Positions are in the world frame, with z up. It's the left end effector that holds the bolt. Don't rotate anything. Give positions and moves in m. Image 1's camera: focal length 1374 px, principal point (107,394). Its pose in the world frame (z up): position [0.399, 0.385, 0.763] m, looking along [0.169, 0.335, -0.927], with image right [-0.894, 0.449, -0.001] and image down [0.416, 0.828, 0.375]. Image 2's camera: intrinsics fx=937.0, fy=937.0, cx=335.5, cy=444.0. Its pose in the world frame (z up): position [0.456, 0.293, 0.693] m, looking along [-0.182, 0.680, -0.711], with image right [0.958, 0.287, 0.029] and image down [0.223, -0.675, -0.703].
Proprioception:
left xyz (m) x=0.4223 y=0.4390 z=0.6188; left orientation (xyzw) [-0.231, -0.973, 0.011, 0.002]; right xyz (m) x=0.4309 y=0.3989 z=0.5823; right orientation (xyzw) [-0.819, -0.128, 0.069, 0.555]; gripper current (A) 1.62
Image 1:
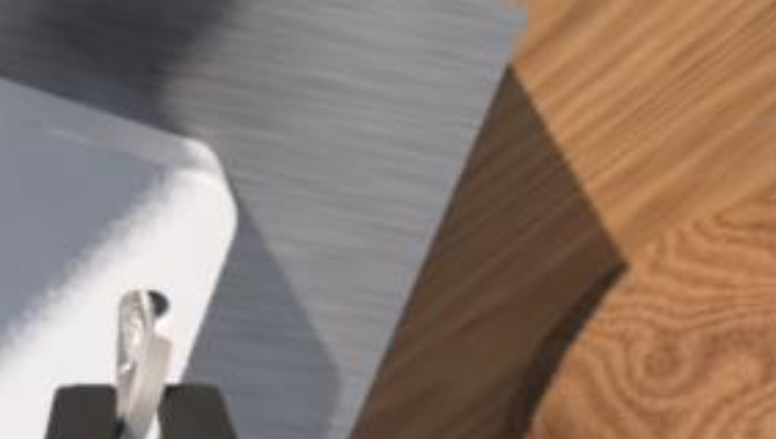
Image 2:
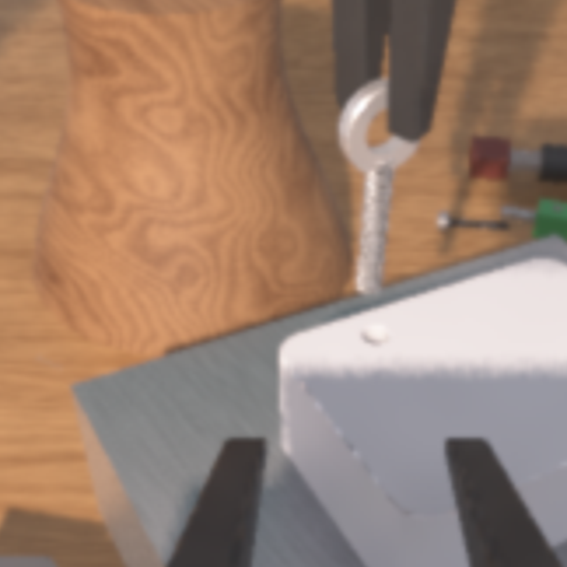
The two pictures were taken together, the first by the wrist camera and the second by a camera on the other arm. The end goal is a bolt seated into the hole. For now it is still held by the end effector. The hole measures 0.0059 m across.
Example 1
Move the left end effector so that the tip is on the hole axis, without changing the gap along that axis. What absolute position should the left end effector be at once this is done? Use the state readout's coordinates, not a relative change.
x=0.4228 y=0.4457 z=0.6188
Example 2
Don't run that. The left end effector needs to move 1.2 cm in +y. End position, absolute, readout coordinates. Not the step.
x=0.4223 y=0.4510 z=0.6188
